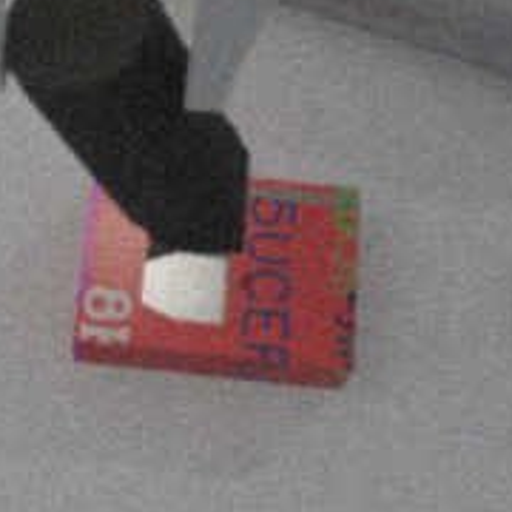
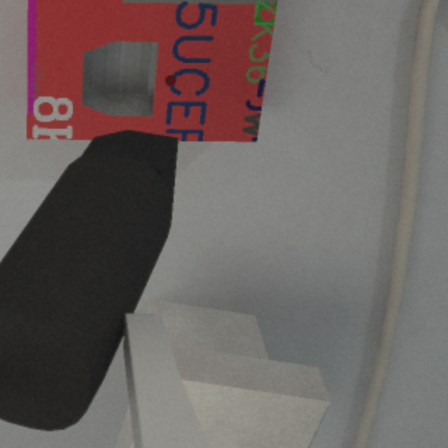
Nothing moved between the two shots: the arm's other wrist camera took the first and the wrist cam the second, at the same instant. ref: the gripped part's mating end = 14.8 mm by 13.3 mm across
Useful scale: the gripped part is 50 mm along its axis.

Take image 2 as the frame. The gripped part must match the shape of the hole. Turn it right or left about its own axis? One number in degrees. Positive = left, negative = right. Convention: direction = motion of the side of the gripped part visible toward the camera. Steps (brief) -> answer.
Across its tip, its midline runs from [93, 165] to [175, 179]
Matched to the hole, that would run from [93, 164] to [175, 179]
So it's rolled about 1° left
=> -1

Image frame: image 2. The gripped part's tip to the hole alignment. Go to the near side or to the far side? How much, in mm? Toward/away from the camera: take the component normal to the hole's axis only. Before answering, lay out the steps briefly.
Image 2: tip at [134, 172], hole at [119, 79]
Image 1: tip at [201, 205], hole at [186, 275]
Let g be the gap along the axis, d the offset away from image 2's camera, and s the offset to the right in image 2
s ≈ -0.2 mm
In image 2 it looks 14.7 mm out along the axis: 0.41 g + 0.91 d = 14.7
In image 1 it looks 9.9 mm out along the axis: 0.34 g - 0.9 d + 0.28 s = 9.9
Solving: g = 32.9 mm, d = 1.4 mm
=> near side, 1.4 mm

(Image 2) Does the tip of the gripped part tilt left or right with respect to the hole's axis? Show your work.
Tip at [134, 172]
30 mm back along its center line: [74, 277]
If it were straight, that would be at [153, 286]
The difference has a component of 76.9 px left
At about 7.67 px/mm, that's 76.9 / 7.67 = 10.0 mm
Its back end leans asin(10.0 / 30) = 19° that way, so its tip points right
=> right

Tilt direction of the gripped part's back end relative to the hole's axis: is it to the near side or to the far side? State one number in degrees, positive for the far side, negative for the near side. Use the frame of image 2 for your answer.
-4
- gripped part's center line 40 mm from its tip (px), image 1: [105, 66]
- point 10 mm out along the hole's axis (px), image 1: [190, 253]
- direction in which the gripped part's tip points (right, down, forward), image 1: [0.34, 0.40, 0.85]
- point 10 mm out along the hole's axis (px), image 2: [123, 102]
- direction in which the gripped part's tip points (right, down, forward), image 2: [0.34, -0.47, 0.81]
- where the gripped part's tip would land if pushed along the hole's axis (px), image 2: [119, 86]
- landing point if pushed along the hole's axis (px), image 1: [186, 283]
